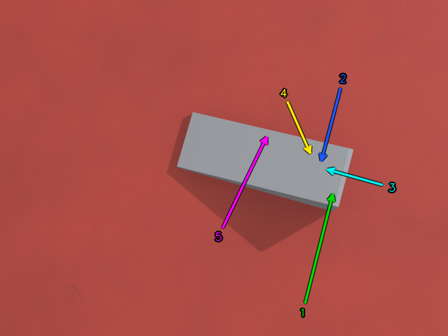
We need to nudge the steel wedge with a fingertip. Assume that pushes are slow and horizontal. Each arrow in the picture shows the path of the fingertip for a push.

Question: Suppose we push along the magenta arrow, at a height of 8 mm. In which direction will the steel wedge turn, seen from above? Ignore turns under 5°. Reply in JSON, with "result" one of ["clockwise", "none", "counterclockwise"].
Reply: {"result": "clockwise"}
